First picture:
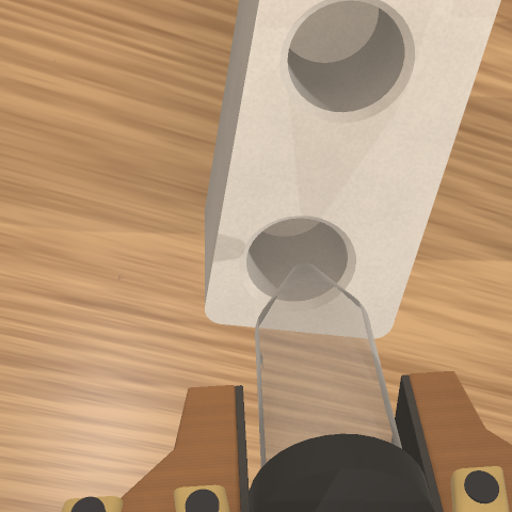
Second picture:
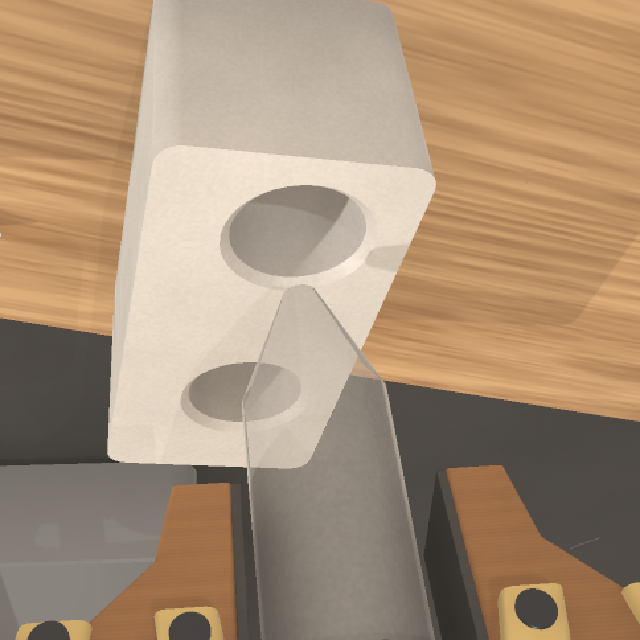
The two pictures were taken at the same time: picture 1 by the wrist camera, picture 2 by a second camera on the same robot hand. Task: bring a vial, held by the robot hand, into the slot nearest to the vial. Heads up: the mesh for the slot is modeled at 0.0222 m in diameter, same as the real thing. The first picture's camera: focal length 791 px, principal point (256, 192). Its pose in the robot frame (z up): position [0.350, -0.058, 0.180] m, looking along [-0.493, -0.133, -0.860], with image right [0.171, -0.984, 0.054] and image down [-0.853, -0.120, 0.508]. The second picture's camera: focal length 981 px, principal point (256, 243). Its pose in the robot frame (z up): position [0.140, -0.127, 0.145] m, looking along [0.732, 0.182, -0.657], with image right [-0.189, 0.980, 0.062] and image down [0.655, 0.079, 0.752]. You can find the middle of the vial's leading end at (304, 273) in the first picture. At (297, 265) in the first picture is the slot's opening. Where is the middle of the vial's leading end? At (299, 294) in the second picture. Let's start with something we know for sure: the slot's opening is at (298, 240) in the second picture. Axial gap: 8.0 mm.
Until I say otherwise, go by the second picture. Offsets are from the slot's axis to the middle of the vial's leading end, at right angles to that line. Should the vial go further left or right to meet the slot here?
right
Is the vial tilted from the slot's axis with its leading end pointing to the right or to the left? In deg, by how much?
left, 1 deg
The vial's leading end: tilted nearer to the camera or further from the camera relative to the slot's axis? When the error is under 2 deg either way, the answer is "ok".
nearer
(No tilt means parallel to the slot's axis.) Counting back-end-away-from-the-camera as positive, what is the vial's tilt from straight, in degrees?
3 degrees
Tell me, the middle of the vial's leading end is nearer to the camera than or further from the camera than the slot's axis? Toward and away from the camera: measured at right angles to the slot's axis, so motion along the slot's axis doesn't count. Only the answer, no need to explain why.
further
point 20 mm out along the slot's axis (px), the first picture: (308, 325)
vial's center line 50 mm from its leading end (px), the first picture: (332, 462)
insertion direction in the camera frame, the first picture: [-0.05, -0.51, 0.86]
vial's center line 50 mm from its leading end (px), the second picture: (344, 615)
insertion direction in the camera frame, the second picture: [-0.06, -0.75, 0.66]
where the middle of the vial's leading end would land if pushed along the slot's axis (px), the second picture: (295, 256)
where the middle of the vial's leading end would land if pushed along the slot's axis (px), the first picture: (300, 251)
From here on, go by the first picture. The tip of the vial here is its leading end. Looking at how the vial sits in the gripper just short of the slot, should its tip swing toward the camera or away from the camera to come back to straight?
Its tip should swing 3° toward the camera.
